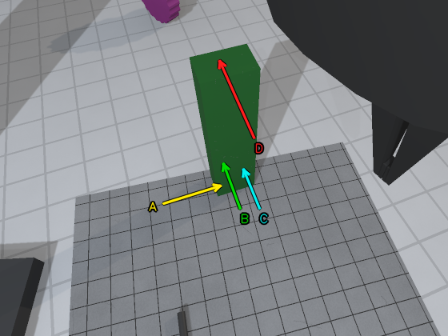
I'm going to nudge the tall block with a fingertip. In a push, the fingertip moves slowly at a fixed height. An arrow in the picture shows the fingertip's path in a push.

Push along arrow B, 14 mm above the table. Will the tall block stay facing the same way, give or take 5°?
No.
